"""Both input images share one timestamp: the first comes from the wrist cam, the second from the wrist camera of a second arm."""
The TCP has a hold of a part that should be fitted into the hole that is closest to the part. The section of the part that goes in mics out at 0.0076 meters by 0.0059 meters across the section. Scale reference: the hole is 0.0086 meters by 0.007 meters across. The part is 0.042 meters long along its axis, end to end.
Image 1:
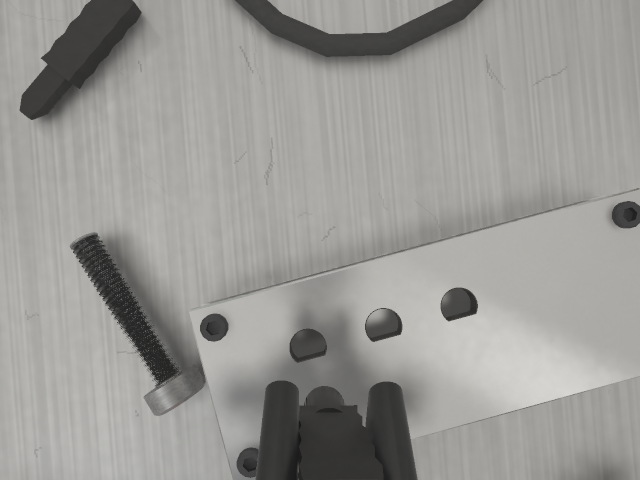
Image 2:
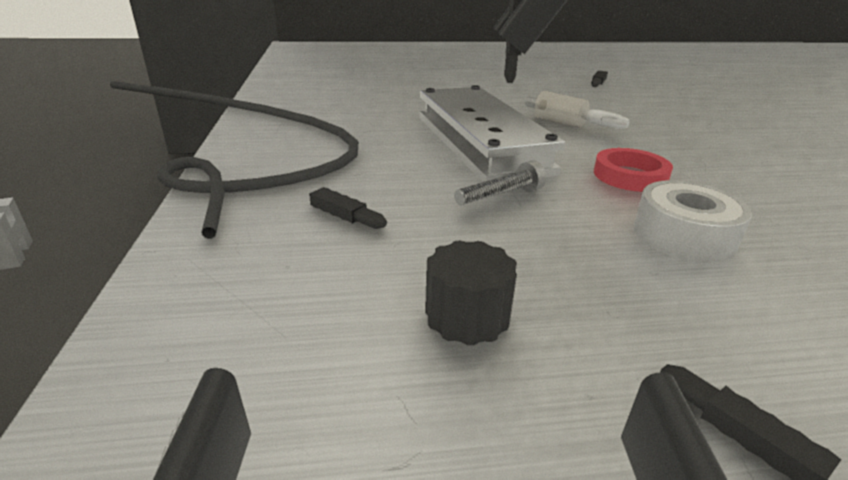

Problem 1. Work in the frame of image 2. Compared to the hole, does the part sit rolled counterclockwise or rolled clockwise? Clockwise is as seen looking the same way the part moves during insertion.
clockwise

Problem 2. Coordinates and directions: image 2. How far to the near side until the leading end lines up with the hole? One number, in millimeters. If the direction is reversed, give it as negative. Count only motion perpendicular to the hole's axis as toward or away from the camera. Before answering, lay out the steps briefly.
Leading end at (510, 82), hole at (496, 129)
Gap along the axis ≈ 24.7 mm
Pushed straight in, it lands at (505, 127)
Its miss has a component of 2.6 px to the far side
Scale that way ≈ 0.58 px/mm
Offset = 2.6 / 0.58 = 4.5 mm
Answer: 4.5

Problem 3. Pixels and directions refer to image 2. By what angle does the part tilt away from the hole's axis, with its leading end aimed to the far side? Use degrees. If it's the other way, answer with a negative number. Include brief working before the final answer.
If it were straight, the part would be seen about 77° from end-on
It's seen about 78° from end-on
Its back end leans 78 - 77 = 1° to the far side, so its leading end points to the near side
Answer: -1
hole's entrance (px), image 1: (308, 347)
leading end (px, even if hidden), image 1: (323, 400)
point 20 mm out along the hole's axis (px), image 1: (306, 365)
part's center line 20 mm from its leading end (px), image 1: (329, 436)
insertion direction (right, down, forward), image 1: [-0.01, 0.01, 1.00]
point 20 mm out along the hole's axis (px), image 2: (499, 93)
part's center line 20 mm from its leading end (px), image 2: (514, 43)
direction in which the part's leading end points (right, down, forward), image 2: [-0.01, 0.87, 0.49]
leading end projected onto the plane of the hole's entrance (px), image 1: (321, 371)
